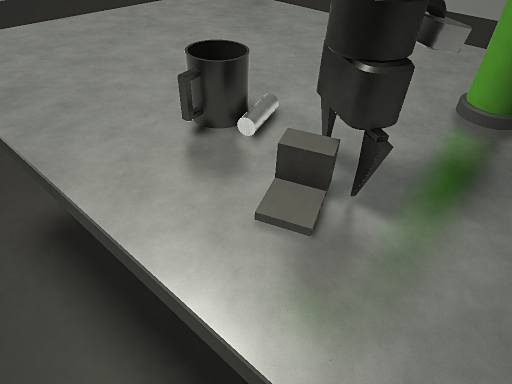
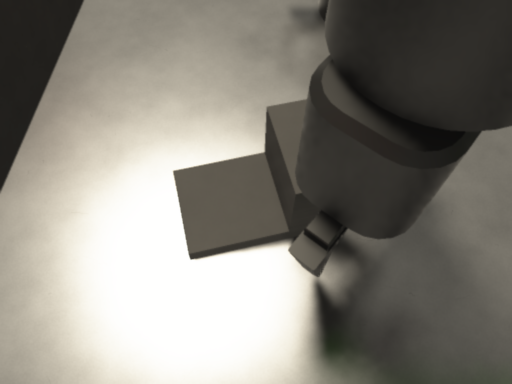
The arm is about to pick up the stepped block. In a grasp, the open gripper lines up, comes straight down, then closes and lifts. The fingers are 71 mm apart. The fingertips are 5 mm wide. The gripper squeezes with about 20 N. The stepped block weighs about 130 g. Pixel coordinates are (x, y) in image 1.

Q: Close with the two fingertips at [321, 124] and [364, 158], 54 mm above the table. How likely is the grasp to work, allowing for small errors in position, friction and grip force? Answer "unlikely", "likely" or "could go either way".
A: unlikely
